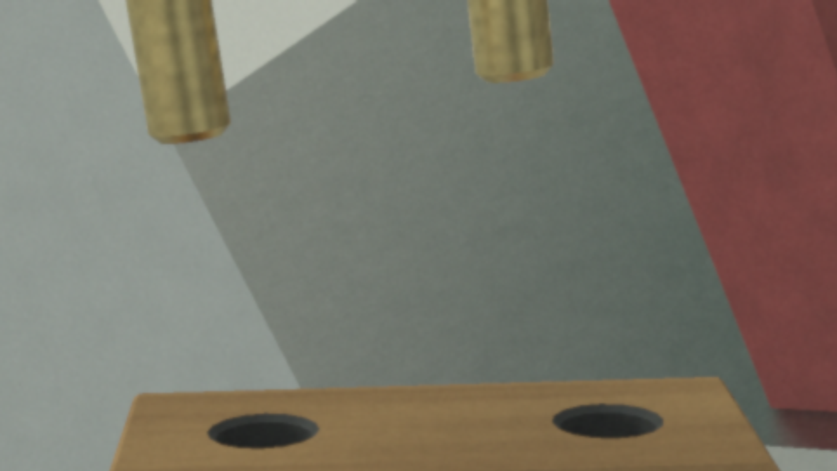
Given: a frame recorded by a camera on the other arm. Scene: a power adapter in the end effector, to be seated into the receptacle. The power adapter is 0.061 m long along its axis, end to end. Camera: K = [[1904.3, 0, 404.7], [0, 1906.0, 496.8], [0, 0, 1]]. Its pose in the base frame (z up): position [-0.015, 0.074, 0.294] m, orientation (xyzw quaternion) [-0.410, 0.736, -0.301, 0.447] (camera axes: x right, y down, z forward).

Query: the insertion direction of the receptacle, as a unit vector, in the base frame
[0.00, 0.41, -0.91]
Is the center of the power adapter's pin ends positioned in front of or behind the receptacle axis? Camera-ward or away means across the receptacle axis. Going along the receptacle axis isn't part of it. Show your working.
Leading end at (358, 106), receptacle at (435, 425)
Gap along the axis ≈ 16.9 mm
Pushed straight in, it lands at (366, 405)
Its miss has a component of 21.9 px away from the viewer
Scale that way ≈ 5.57 px/mm
Offset = 21.9 / 5.57 = 3.9 mm
Answer: Behind
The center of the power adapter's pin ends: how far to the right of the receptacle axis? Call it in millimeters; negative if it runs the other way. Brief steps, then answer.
Leading end at (358, 106), receptacle at (435, 425)
Gap along the axis ≈ 16.9 mm
Pushed straight in, it lands at (366, 405)
Its miss has a component of 68.5 px to the left
Scale that way ≈ 17.83 px/mm
Offset = 68.5 / 17.83 = 3.8 mm
Answer: -3.8
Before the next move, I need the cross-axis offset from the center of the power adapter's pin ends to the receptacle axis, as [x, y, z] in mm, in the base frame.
[-4.8, -2.5, -1.1]
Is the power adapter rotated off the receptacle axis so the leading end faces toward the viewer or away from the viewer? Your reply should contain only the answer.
Toward
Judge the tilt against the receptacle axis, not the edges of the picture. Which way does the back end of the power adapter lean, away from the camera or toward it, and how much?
Away from the camera, 2 degrees.
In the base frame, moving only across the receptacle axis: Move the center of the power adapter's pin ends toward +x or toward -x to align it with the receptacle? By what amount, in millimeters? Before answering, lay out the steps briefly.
Move to the right ≈ 3.8 mm, along [-0.26, -0.88, -0.39]
Move away from the viewer ≈ -3.9 mm, along [0.97, -0.23, -0.10]
x: 3.8 × -0.26 + -3.9 × 0.97 = -4.8 mm
Answer: 4.8 mm -x
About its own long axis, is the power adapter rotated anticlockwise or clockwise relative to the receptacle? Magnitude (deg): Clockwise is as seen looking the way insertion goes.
21° anticlockwise
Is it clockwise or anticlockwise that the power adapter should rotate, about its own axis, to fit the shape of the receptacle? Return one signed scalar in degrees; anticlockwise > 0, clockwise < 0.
-21
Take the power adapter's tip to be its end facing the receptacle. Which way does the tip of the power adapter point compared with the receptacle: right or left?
Right
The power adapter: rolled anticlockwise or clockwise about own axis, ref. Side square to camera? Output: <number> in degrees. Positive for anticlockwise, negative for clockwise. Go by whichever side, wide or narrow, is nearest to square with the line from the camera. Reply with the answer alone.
21
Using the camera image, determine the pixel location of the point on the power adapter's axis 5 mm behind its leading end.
(345, 12)
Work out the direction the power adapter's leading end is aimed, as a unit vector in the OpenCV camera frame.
[0.13, 0.94, 0.32]
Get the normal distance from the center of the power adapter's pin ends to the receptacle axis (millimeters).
5.5
